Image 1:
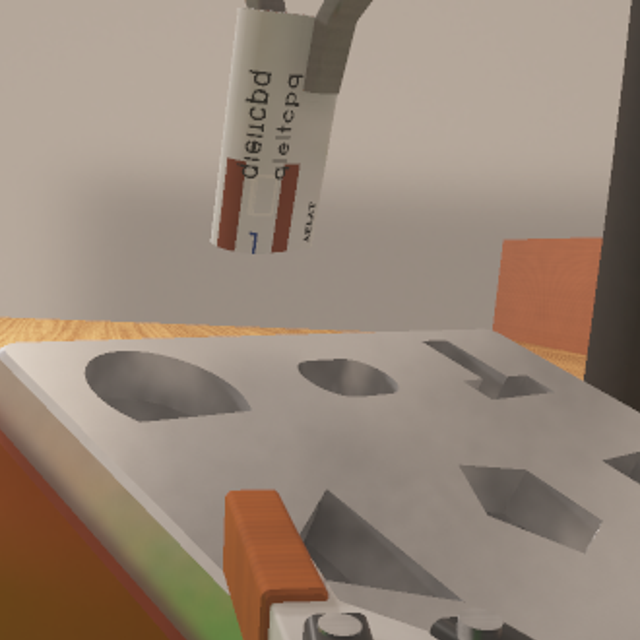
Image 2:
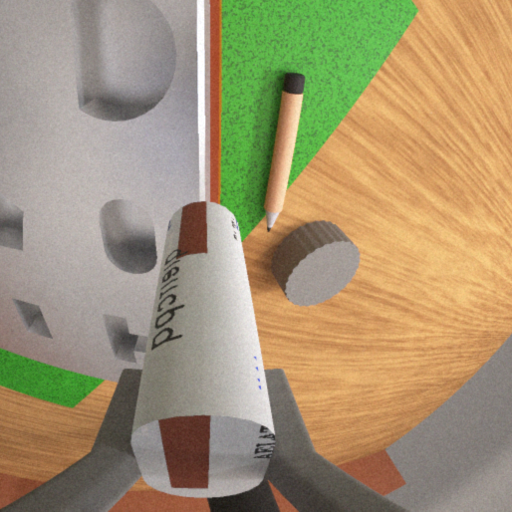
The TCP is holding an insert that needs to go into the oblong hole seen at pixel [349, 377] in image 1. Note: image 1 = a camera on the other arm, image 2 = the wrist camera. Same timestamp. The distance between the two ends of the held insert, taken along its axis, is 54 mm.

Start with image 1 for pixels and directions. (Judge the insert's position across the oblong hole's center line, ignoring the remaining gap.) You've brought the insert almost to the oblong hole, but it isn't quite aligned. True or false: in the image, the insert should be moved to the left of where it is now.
False
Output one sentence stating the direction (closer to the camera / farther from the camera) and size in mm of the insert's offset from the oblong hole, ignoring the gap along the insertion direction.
The insert is 5.0 mm farther from the camera.
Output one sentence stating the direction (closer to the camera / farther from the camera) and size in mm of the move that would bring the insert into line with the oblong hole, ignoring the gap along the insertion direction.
Move it 5.0 mm closer to the camera.
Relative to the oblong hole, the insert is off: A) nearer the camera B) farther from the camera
B
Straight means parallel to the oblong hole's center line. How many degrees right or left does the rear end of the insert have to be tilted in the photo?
10° right.
